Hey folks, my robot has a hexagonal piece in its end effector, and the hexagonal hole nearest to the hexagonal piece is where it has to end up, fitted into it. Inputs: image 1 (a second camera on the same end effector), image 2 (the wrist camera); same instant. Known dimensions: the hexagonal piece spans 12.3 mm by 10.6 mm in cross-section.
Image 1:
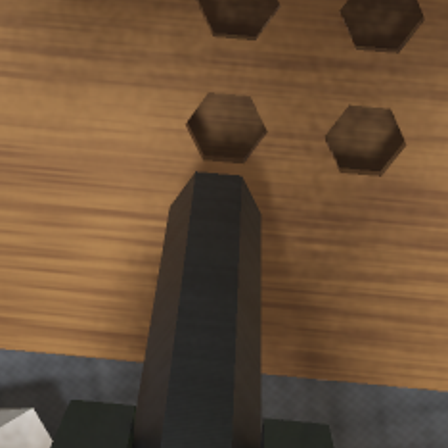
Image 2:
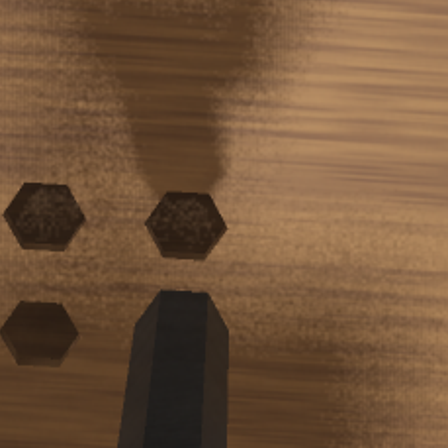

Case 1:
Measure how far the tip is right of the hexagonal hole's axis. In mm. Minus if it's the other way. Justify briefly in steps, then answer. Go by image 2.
Tip at [181, 327], hexagonal hole at [186, 226]
Gap along the axis ≈ 30.5 mm
Pushed straight in, it lands at [189, 219]
Its miss has a component of 2.6 px right
Scale that way ≈ 6.62 px/mm
Offset = 2.6 / 6.62 = 0.4 mm
=> 0.4

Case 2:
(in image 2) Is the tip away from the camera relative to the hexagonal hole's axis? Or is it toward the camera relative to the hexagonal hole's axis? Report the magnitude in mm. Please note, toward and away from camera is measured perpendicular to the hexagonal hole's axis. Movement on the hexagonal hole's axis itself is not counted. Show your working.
Image 2: tip at [181, 327], hexagonal hole at [186, 226]
Image 1: tip at [215, 210], hexagonal hole at [226, 128]
Let g be the gap along the axis, d the offset away from image 2's camera, and s the offset to the right in image 2
s ≈ 0.4 mm
In image 2 it looks 12.8 mm out along the axis: 0.45 g + 0.89 d = 12.8
In image 1 it looks 11.0 mm out along the axis: 0.33 g - 0.94 d = 11.0
Solving: g = 30.4 mm, d = -1.0 mm
=> Toward, 1.0 mm

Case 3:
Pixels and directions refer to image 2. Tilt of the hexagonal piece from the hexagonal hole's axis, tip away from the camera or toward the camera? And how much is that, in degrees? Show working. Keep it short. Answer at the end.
If it were straight, the hexagonal piece would be seen about 31° from end-on
It's seen about 31° from end-on
Its rear end leans 31 - 31 = 0°
=> 0°
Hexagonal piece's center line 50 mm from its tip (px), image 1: [199, 403]
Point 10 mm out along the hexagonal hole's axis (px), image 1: [224, 150]
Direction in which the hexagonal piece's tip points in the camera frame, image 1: [0.05, -0.38, 0.92]
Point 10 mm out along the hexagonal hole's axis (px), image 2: [183, 258]
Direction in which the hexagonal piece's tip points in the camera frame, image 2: [-0.01, -0.25, 0.97]
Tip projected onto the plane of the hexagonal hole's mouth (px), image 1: [223, 134]

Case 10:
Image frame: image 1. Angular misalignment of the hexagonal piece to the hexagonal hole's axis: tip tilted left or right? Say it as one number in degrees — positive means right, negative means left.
0
